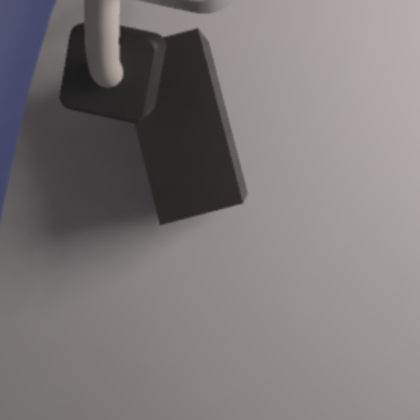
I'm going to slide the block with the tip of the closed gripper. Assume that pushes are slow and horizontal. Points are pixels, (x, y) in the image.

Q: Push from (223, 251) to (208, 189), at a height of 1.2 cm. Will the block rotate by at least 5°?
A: No.
